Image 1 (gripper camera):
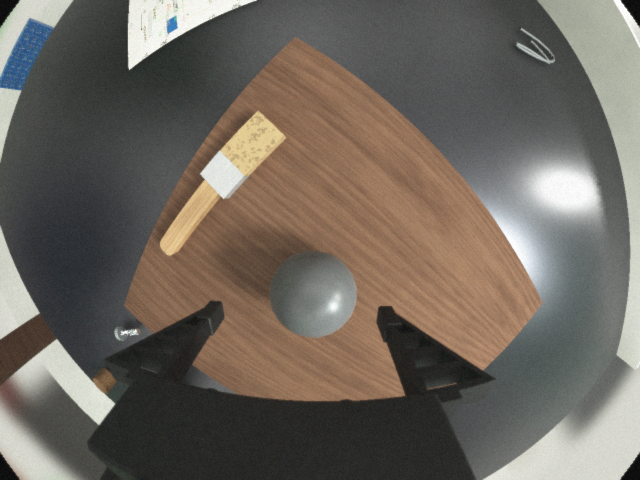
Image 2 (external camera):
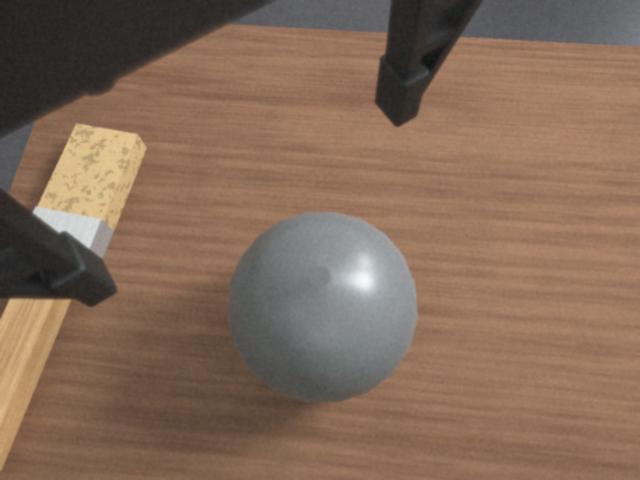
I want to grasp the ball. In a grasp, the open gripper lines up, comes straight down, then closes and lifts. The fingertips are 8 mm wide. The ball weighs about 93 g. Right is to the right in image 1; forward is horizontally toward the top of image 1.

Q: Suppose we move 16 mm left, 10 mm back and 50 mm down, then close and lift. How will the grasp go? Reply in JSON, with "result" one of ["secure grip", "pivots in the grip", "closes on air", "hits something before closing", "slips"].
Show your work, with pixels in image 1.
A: Open fingertips: [230, 287] and [339, 291]
Their height above the table: 47 mm
Way in: a finger hits the ball at [341, 305].
Answer: {"result": "hits something before closing"}
